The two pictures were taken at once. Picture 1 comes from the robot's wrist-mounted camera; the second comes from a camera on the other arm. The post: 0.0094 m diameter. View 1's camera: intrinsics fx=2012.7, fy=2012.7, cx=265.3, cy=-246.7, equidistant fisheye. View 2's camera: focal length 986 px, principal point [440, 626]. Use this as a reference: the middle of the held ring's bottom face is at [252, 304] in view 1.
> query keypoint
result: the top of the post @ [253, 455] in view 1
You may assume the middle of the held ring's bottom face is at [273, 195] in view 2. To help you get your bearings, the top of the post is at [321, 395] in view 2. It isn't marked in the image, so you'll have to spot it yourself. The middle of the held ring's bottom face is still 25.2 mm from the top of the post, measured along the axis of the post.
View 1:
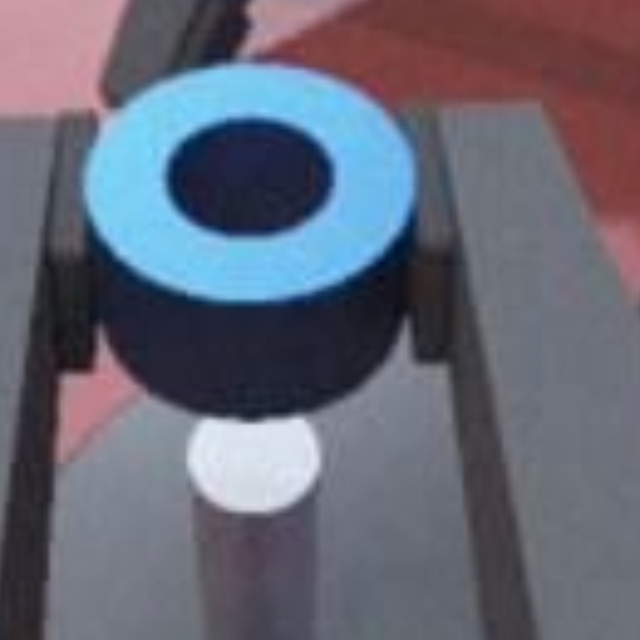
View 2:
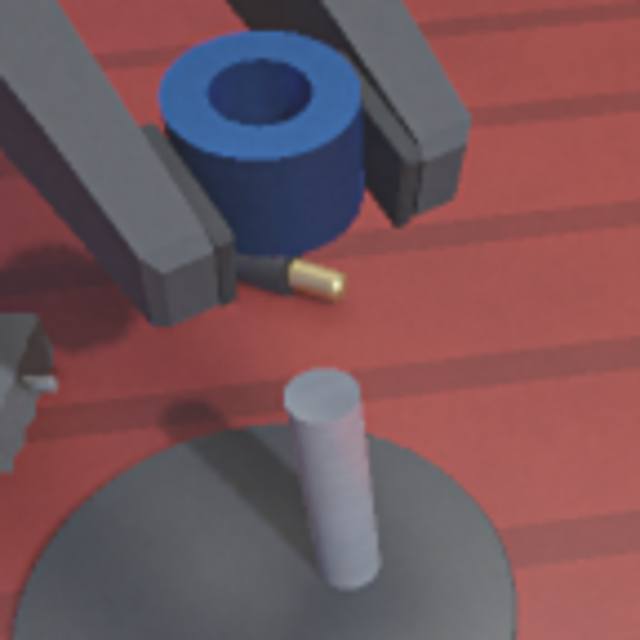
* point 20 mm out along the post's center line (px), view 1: [249, 303]
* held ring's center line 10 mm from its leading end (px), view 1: [249, 192]
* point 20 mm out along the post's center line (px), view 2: [299, 255]
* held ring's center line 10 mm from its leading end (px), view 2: [262, 105]
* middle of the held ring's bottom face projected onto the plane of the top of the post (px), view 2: [305, 379]
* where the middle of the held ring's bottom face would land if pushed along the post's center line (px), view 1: [257, 498]
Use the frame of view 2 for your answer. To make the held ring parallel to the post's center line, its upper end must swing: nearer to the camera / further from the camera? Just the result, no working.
further
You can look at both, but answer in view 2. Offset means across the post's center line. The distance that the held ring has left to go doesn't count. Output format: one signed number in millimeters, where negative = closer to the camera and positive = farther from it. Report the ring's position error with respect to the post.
3.2
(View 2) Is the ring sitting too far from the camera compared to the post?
Yes
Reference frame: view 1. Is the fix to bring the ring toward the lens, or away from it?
Away from the lens, 3.5 mm.
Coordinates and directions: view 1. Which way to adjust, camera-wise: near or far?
Far.
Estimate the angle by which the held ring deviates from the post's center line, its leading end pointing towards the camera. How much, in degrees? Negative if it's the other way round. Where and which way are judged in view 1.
6
